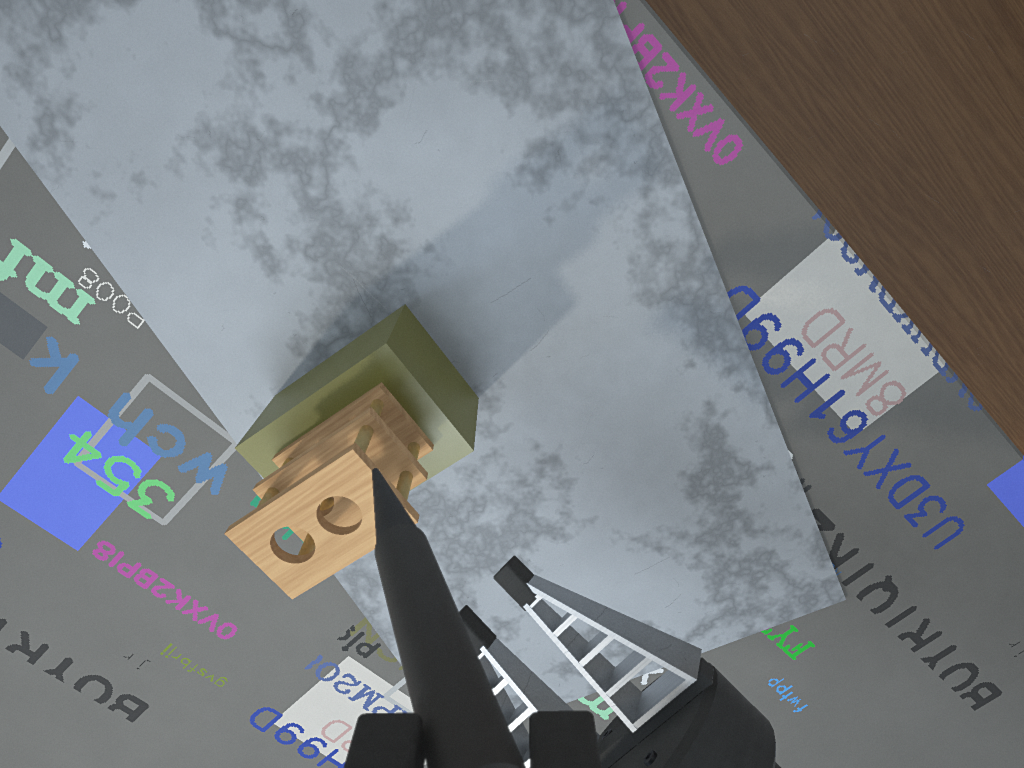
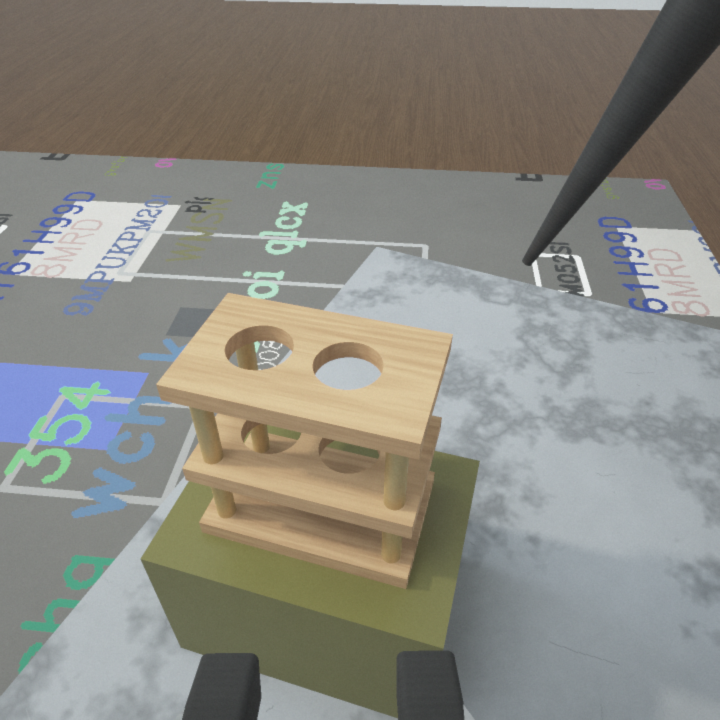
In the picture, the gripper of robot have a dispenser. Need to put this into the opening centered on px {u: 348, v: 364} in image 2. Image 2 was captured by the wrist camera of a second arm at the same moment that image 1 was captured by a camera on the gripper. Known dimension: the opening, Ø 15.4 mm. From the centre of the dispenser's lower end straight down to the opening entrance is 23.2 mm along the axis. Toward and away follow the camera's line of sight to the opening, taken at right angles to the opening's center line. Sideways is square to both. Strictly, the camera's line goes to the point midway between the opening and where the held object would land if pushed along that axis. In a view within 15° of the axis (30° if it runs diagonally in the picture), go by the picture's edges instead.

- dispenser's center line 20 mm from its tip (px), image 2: (585, 177)
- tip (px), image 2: (526, 262)
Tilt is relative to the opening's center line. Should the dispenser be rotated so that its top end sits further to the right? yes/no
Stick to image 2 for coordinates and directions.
no
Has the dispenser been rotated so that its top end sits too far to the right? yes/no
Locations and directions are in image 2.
yes
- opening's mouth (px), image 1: (339, 515)
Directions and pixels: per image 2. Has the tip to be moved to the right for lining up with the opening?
no
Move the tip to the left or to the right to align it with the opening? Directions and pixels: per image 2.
left
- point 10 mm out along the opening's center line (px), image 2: (347, 329)
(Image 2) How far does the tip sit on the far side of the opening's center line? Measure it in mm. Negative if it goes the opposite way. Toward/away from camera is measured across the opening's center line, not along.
9.8
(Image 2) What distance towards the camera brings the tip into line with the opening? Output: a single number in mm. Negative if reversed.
9.8
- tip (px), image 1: (375, 471)
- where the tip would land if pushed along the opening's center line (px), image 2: (507, 351)
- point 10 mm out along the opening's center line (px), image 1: (332, 533)
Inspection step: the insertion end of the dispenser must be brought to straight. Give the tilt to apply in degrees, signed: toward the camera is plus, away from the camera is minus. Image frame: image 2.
4.2°
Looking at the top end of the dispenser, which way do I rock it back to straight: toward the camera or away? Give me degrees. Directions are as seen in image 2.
Away from the camera, 4.2°
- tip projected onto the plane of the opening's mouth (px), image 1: (388, 434)
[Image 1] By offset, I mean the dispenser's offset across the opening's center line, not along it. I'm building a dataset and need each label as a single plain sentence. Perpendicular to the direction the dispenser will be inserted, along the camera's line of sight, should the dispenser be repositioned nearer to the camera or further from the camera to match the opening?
It should be repositioned further from the camera.
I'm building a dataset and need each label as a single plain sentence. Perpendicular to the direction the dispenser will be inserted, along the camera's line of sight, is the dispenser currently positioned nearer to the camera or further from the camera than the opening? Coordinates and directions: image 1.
It is positioned nearer to the camera.
